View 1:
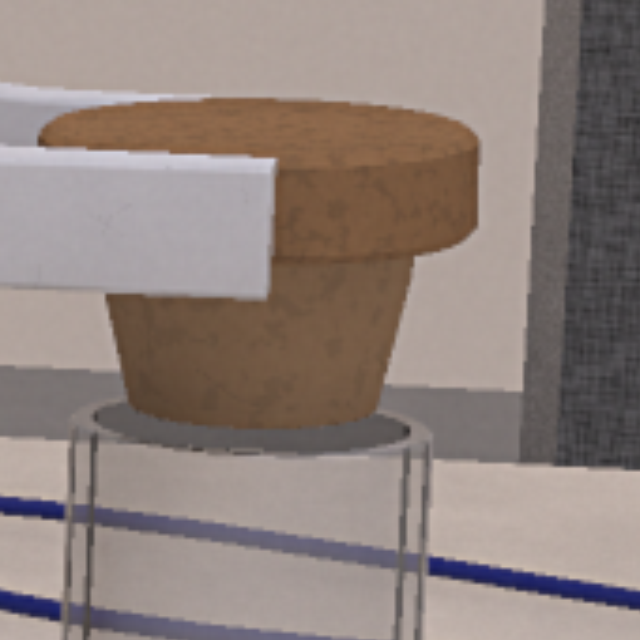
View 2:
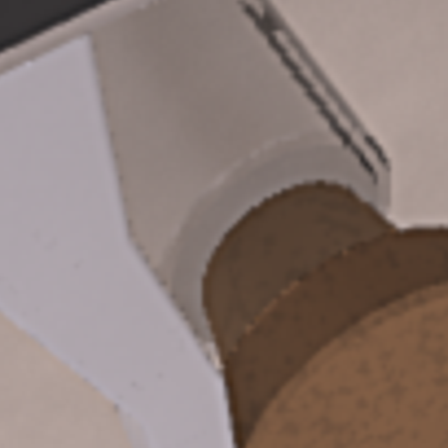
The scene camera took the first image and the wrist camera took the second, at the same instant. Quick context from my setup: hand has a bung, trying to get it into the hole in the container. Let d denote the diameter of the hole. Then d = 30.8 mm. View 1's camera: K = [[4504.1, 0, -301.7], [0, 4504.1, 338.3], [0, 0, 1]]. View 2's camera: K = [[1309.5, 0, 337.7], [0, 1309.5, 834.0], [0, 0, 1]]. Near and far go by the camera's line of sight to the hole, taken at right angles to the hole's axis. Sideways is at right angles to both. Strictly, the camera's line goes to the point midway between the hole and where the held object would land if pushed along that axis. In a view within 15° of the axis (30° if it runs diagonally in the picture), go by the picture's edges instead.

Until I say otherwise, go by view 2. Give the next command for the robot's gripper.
It's lined up and straight, so slide it straight in.
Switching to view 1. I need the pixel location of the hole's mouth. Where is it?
[251, 423]
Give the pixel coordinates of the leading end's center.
[252, 403]
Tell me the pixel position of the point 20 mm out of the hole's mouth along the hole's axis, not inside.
[260, 219]
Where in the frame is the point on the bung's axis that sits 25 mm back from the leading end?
[257, 148]
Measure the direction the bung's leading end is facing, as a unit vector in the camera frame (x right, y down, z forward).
[0.00, 0.98, 0.19]
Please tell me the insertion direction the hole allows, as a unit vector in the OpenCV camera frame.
[-0.03, 0.99, 0.16]
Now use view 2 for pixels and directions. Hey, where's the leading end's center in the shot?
[284, 262]
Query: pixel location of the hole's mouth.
[276, 251]
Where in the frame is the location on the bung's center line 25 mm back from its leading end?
[383, 409]
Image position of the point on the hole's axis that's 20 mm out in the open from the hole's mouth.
[359, 368]
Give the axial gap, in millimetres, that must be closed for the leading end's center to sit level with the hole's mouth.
1.9 mm
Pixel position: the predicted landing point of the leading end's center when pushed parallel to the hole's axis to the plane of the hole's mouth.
[276, 251]
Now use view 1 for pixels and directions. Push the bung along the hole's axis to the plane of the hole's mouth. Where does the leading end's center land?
[251, 423]
